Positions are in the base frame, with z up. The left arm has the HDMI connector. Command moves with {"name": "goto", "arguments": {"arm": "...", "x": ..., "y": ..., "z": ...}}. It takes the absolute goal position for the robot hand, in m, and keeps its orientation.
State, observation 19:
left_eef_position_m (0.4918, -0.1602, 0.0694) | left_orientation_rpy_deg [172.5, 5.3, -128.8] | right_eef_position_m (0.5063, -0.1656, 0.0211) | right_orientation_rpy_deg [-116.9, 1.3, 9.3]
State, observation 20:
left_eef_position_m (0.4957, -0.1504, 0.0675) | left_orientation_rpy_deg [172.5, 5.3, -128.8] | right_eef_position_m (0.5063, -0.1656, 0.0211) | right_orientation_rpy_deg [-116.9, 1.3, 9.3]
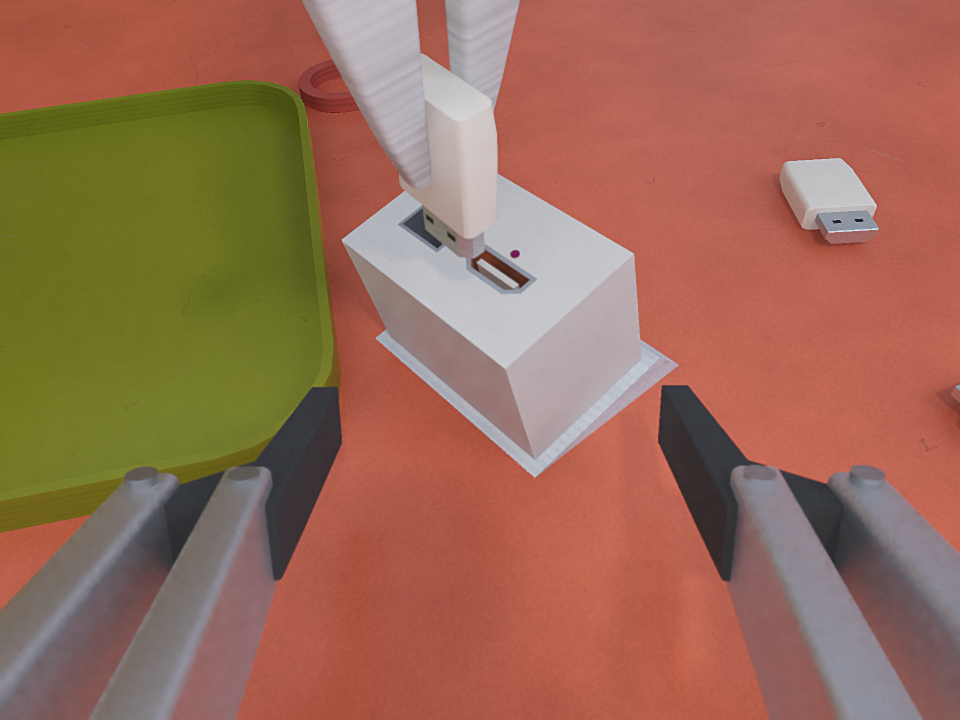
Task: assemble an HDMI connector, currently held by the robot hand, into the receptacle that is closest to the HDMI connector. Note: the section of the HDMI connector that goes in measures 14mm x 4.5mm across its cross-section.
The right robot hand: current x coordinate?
0.5063 m
